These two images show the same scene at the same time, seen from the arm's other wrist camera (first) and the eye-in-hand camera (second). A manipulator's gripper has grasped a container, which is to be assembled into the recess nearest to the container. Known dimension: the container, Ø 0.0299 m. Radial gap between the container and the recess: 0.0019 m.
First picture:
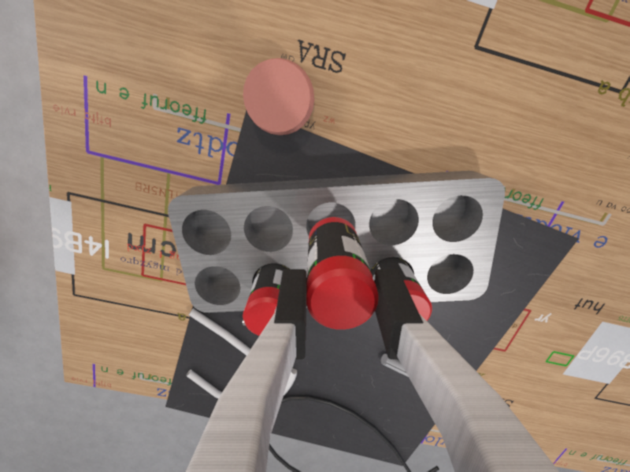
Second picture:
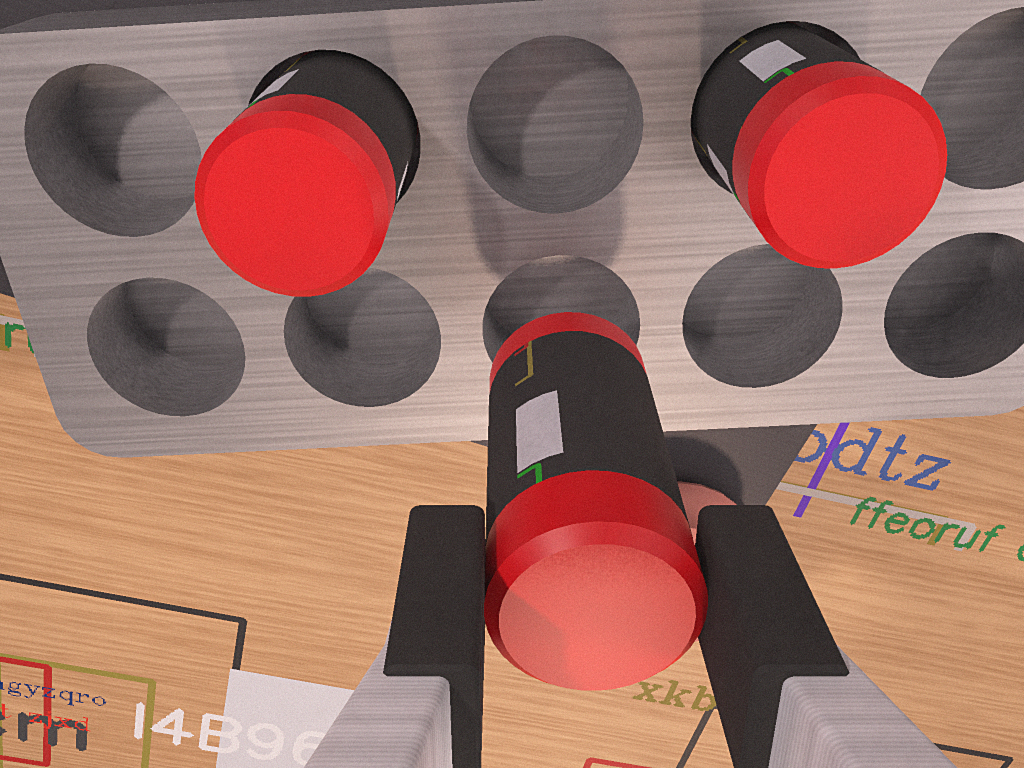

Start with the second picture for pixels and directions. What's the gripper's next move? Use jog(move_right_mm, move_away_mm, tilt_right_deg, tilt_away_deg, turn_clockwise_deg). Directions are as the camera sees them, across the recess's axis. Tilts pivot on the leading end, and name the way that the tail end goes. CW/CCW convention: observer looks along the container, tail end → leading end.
jog(0.0, 0.1, 0, 0, 0)

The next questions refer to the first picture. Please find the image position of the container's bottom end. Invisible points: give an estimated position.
(332, 239)

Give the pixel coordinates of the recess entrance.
(330, 226)

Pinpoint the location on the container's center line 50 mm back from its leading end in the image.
(339, 282)

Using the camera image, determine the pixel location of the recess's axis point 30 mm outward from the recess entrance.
(333, 244)

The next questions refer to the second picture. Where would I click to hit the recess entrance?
(561, 329)

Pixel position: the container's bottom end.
(566, 377)

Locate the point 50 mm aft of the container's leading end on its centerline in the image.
(587, 543)

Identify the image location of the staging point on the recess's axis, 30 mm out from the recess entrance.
(569, 400)

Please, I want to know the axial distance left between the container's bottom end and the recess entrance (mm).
21.6 mm

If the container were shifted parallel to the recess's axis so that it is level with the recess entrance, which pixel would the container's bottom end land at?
(560, 328)

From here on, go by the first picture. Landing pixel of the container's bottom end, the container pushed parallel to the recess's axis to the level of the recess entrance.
(330, 226)
